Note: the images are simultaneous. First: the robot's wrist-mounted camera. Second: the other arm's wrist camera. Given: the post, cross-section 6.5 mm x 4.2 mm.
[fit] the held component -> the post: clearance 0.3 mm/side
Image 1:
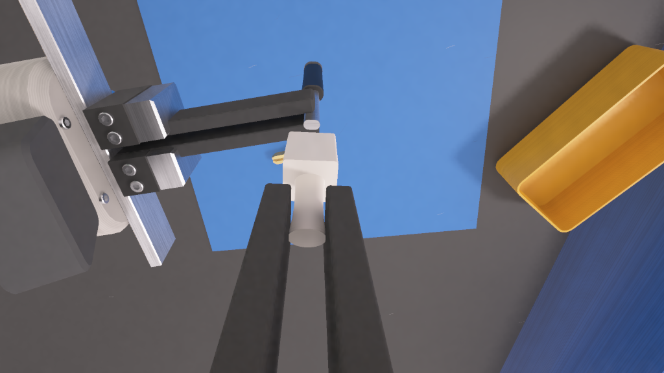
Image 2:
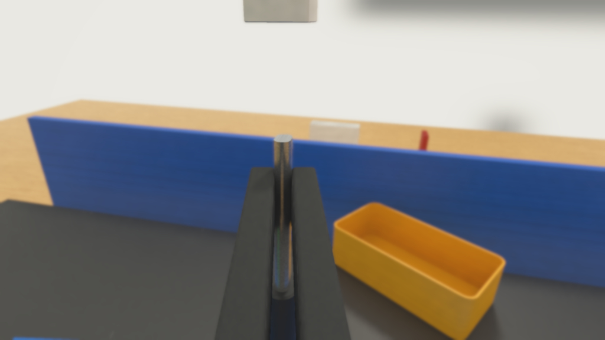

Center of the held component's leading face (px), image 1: (311, 150)
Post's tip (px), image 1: (311, 124)
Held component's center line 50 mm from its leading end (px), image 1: (307, 237)
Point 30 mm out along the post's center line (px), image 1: (310, 155)
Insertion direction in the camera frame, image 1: [-0.03, -0.48, 0.88]
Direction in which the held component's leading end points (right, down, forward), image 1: [-0.02, -0.47, 0.88]
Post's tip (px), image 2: (283, 138)
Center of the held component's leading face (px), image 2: (283, 22)
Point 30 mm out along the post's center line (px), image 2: (283, 1)
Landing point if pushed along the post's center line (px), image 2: (282, 137)
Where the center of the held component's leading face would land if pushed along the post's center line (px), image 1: (312, 124)
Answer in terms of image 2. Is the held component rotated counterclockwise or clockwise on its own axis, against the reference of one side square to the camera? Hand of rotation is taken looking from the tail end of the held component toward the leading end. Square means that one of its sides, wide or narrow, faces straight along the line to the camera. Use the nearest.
Clockwise
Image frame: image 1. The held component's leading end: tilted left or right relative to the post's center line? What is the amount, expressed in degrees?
Right, 1°
